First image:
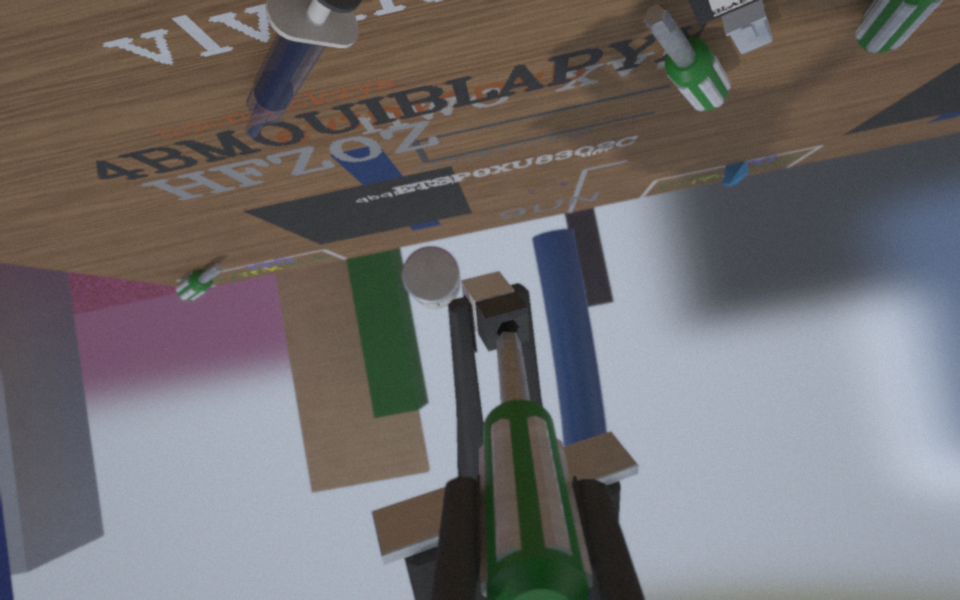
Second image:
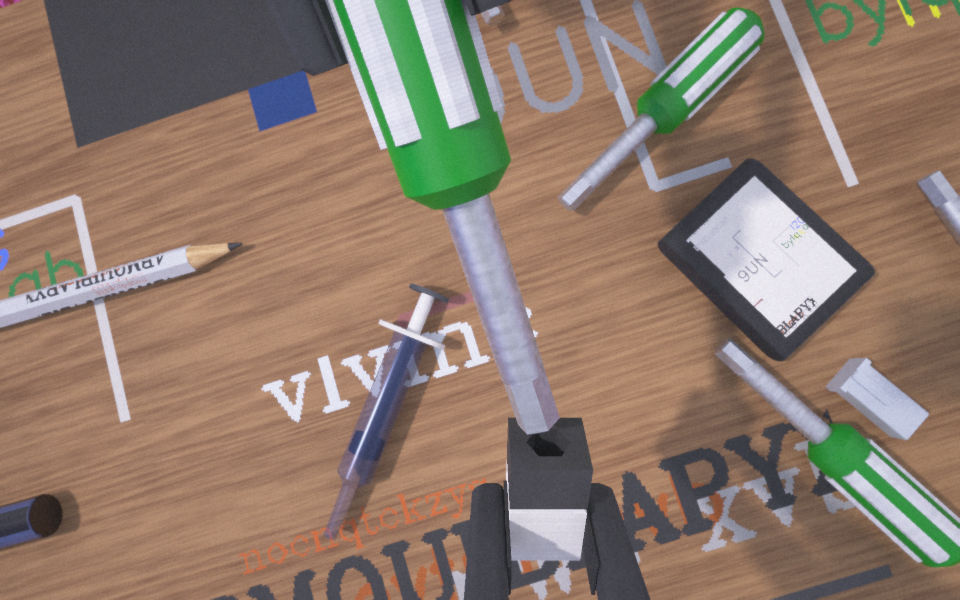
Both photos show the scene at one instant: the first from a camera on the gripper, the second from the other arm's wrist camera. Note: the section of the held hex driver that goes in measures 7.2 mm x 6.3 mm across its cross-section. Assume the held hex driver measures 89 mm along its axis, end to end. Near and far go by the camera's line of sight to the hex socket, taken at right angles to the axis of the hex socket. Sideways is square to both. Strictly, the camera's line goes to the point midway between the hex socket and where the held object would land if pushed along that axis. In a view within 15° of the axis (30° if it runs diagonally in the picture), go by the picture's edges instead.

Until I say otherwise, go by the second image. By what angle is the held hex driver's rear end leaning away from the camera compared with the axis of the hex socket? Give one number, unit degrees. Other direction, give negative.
+8
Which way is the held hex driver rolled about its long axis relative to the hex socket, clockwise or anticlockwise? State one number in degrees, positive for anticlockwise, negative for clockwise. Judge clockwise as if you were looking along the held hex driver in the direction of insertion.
-8
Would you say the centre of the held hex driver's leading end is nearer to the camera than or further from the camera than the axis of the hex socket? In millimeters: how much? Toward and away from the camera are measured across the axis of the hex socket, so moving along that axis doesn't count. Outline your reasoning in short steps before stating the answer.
The second image: tip at (539, 423), hex socket at (548, 442)
The first image: tip at (508, 341), hex socket at (507, 329)
Let g be the gap along the axis, d the offset away from the second image's camera, and s the offset to the right in the second image
s ≈ -1.8 mm
In the second image it looks 2.9 mm out along the axis: 0.71 g + 0.7 d + 0.01 s = 2.9
In the first image it looks 2.8 mm out along the axis: 0.65 g - 0.63 d + 0.42 s = 2.8
Solving: g = 4.8 mm, d = -0.7 mm
So: 0.7 mm nearer
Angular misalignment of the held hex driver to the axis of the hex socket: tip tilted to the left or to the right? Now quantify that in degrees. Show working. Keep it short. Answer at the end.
Tip at (539, 423)
50 mm back along its center line: (441, 129)
If it were straight, that would be at (561, 121)
The difference has a component of 125.0 px to the left
At about 7.57 px/mm, that's 125.0 / 7.57 = 16.5 mm
Its rear end leans asin(16.5 / 50) = 19° that way, so its tip points to the right
So: 19° right
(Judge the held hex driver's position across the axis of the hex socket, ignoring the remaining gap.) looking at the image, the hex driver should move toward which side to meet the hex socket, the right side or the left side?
the right side
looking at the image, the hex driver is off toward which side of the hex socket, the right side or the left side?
the left side
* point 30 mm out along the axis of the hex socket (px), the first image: (550, 392)
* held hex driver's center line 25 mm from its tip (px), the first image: (513, 386)
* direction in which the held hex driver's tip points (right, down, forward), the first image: [-0.01, -0.39, 0.92]
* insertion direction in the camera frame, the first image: [-0.33, -0.50, 0.80]
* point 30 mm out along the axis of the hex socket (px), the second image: (561, 293)
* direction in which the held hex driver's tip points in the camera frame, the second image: [0.31, 0.89, 0.33]
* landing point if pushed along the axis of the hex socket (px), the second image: (538, 443)
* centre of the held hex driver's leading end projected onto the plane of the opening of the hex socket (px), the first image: (502, 332)
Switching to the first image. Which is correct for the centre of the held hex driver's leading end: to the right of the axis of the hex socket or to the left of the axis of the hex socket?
left
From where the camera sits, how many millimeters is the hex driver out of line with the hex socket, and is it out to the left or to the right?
1.8 mm, to the left
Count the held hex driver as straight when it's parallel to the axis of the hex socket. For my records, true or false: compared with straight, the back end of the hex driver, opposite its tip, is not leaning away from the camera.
True
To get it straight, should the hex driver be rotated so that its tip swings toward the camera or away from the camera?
Toward the camera
